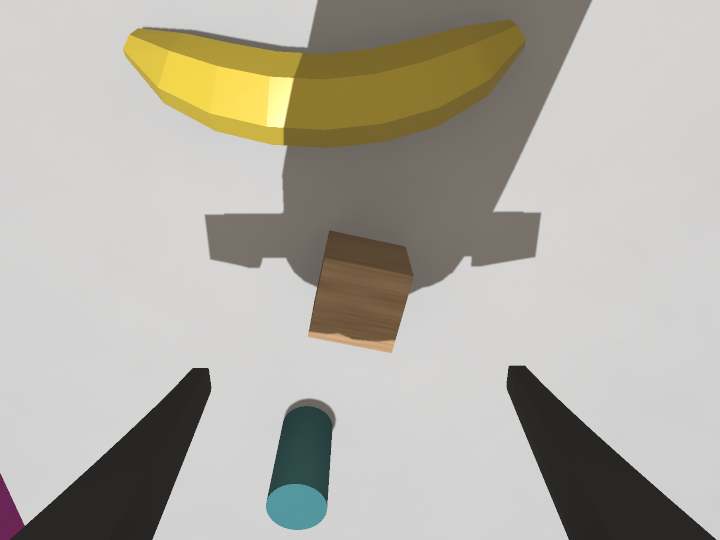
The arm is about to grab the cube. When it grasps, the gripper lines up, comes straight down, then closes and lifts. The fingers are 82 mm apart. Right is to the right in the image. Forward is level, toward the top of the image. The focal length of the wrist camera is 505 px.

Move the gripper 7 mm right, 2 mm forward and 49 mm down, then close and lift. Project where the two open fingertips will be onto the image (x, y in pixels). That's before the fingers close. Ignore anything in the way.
(264, 295) and (488, 293)

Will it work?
Yes
